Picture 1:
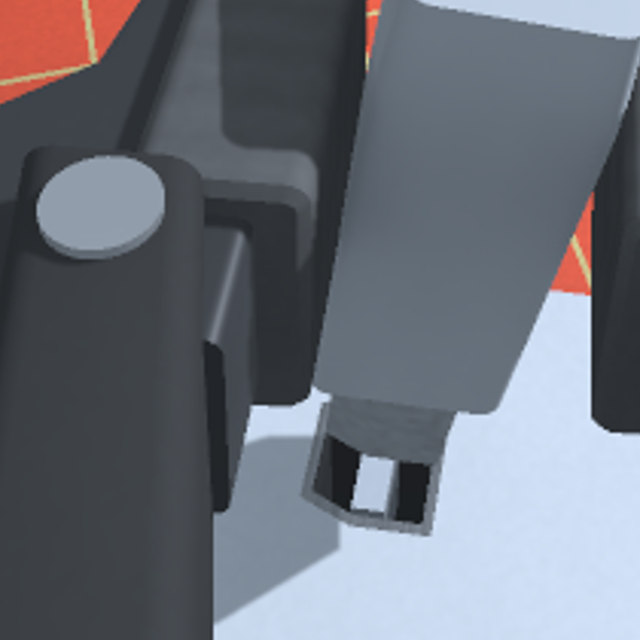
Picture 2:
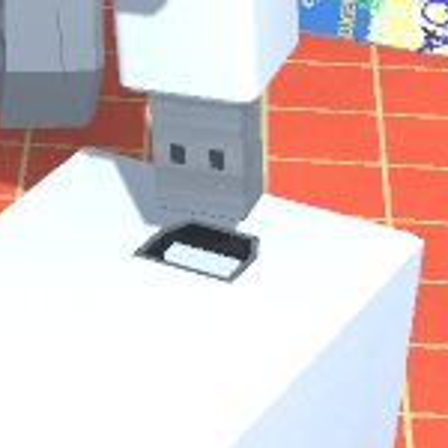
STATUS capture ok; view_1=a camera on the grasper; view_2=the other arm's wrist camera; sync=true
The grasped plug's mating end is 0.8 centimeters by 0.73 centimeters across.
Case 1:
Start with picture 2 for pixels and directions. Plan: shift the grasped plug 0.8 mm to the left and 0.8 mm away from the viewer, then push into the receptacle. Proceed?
Not yet. Swing the grasped plug's top 7° to the right and 5° away from the viewer, pivoting on its bottom. Twist it 4° clockwise, as seen from its top. Then make that move, and slide it straight in.
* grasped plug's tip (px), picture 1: (386, 398)
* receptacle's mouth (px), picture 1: (376, 457)
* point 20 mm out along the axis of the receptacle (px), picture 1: (380, 282)
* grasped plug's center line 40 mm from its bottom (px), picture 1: (503, 25)
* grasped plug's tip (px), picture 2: (217, 193)
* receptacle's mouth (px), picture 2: (203, 248)
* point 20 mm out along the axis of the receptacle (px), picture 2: (222, 29)
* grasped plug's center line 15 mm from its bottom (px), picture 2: (207, 33)
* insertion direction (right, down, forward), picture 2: [-0.02, 0.78, 0.62]
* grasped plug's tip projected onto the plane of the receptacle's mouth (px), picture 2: (211, 253)
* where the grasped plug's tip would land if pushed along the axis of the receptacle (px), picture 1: (385, 443)

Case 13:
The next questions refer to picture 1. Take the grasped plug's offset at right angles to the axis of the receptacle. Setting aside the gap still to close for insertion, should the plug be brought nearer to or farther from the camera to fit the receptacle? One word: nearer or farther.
nearer

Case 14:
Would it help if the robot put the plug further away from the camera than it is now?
No
